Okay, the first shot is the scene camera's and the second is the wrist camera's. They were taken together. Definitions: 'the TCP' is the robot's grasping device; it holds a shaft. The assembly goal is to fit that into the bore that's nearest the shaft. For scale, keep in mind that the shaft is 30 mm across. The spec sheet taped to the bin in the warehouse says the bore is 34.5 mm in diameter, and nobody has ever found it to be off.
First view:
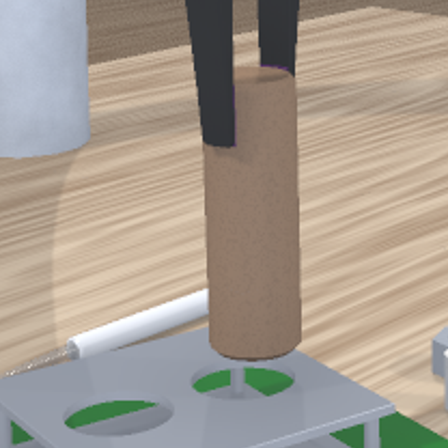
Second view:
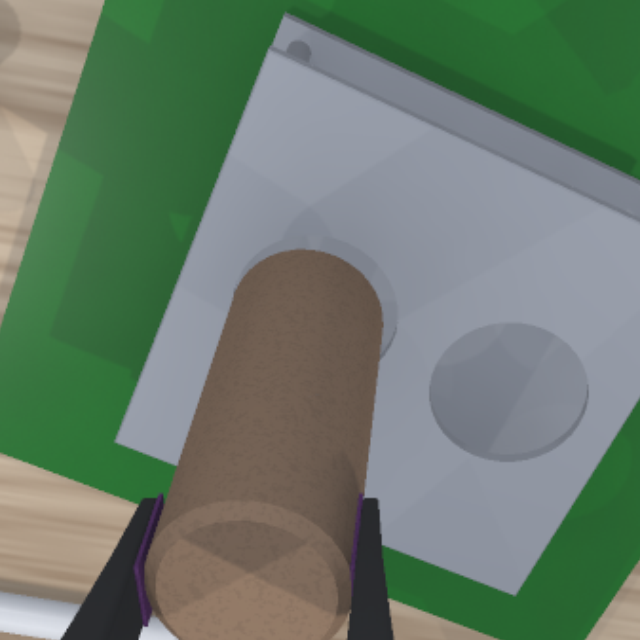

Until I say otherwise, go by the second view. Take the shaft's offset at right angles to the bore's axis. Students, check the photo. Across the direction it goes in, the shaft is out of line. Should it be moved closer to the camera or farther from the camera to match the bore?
Farther

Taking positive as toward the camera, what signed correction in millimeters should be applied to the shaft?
-5.2 mm

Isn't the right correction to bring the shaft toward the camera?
No

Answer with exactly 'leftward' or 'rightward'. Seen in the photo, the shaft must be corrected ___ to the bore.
rightward
